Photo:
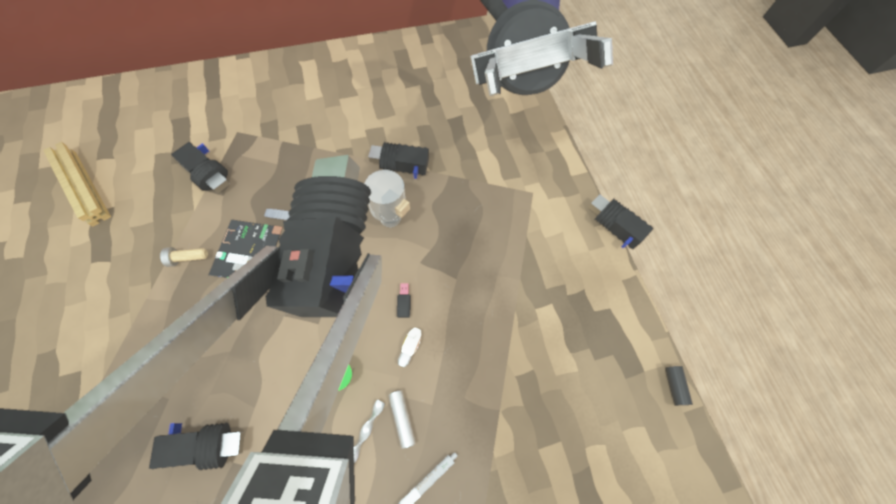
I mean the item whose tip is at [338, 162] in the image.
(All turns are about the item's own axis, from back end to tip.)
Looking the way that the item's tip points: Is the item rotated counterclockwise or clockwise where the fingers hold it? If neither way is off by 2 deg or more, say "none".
counterclockwise

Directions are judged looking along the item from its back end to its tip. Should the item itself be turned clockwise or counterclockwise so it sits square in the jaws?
clockwise
